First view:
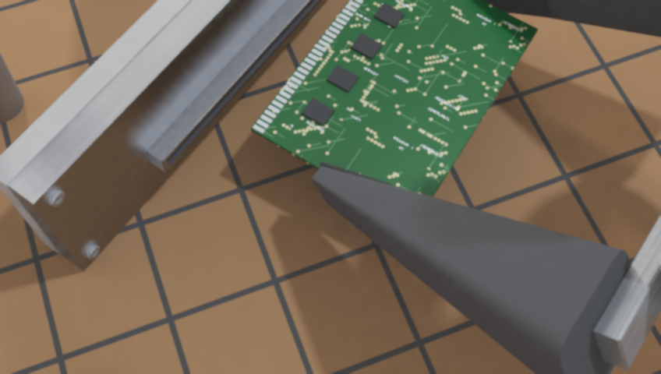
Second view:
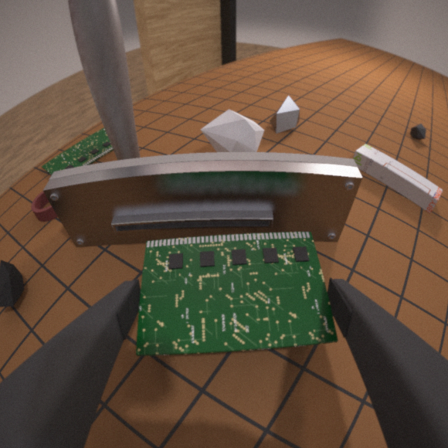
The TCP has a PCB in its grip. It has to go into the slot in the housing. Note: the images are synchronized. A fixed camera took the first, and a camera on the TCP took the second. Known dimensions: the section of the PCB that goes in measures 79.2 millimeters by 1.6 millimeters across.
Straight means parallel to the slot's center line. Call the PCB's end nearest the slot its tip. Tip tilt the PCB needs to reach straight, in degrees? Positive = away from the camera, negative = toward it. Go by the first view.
+3.7°
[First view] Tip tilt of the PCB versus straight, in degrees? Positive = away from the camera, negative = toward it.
-3.7°
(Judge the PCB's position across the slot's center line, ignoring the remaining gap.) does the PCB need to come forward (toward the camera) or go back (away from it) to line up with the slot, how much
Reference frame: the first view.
forward, 6.1 mm
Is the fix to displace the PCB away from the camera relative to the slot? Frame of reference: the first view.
No
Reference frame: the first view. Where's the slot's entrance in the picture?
[253, 69]
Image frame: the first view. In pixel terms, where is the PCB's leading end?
[322, 36]
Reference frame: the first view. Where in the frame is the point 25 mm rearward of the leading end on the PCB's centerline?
[391, 73]
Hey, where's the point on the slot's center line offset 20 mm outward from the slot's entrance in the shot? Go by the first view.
[304, 101]
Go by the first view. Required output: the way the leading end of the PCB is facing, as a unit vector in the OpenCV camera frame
[-0.85, -0.49, 0.20]
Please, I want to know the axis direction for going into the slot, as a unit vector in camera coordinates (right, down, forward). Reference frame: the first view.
[-0.81, -0.52, 0.26]
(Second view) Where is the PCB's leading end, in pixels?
[229, 235]
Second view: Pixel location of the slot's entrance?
[189, 224]
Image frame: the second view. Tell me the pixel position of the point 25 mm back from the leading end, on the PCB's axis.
[232, 280]
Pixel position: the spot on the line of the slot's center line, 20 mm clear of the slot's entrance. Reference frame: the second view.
[185, 254]
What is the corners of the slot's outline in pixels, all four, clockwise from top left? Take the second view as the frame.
[114, 226], [269, 221], [269, 226], [116, 231]
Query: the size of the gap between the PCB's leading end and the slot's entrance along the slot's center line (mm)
11.9
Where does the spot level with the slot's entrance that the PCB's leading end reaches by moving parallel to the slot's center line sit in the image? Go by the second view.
[229, 218]
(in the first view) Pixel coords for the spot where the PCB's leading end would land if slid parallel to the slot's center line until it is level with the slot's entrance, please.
[291, 18]
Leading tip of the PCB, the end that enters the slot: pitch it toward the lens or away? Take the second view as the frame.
Away
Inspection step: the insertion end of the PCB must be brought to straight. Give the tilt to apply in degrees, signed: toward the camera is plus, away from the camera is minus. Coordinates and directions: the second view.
-1.9°
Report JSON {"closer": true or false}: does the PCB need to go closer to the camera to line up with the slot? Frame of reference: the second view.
{"closer": false}
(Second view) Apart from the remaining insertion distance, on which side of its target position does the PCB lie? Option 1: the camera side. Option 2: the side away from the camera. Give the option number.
1
